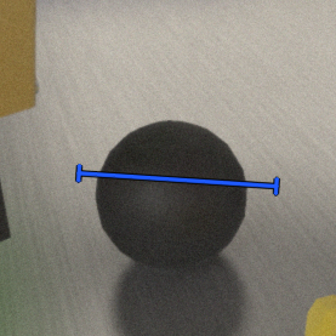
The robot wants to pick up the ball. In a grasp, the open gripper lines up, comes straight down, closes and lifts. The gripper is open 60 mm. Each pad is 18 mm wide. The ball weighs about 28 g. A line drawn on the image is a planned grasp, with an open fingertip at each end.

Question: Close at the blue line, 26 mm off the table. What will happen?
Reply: It's held firmly, and lifts cleanly.
